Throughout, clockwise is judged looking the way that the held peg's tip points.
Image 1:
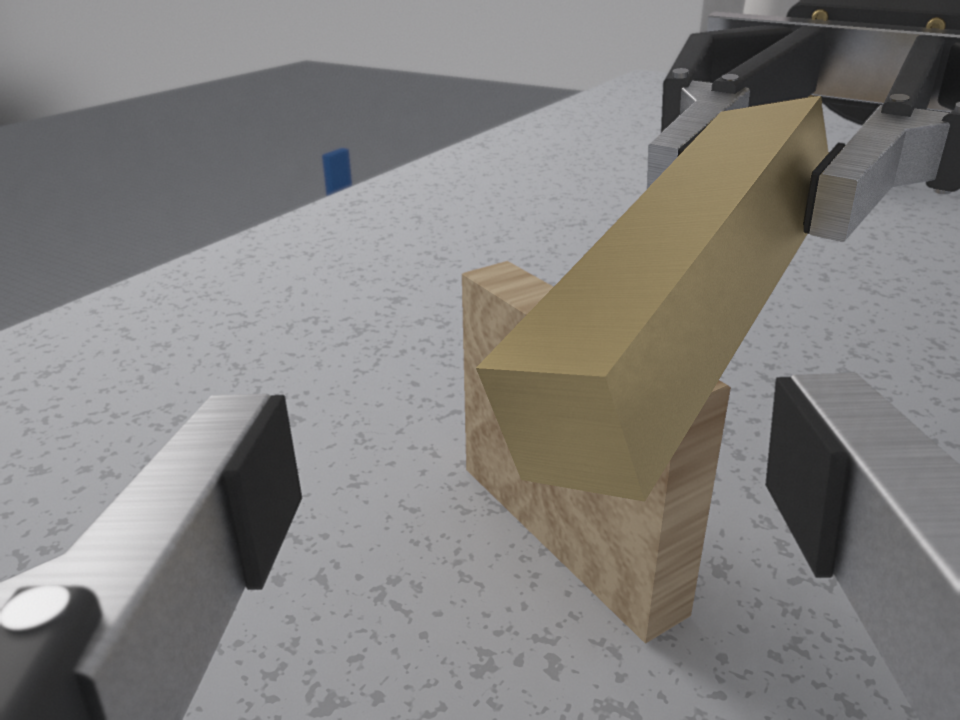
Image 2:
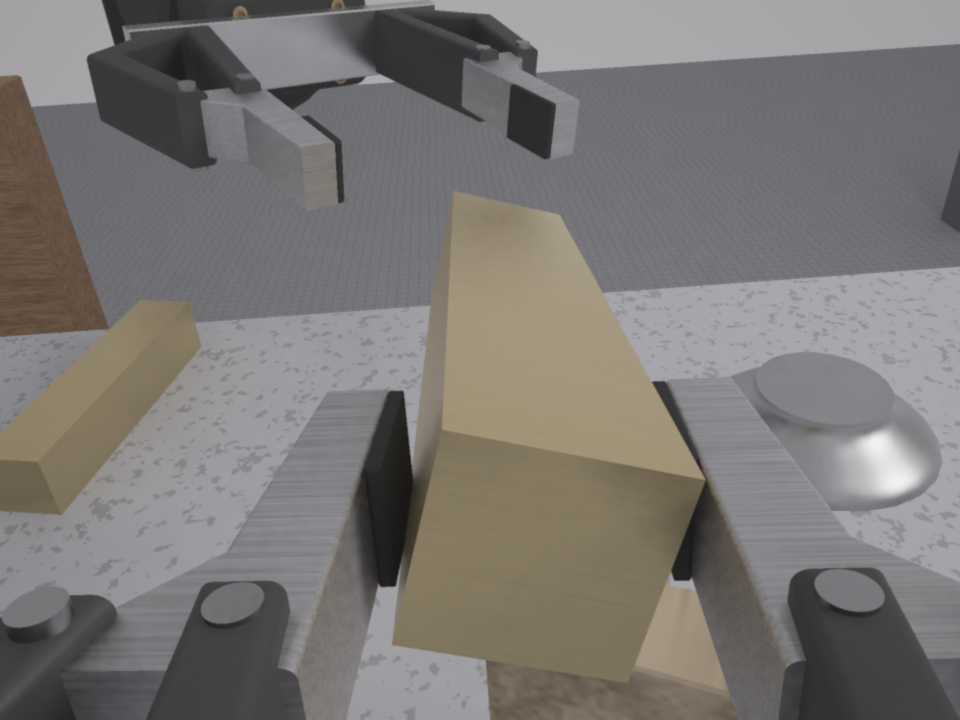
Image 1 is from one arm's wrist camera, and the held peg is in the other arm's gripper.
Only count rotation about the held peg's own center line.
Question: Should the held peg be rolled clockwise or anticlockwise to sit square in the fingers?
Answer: anticlockwise
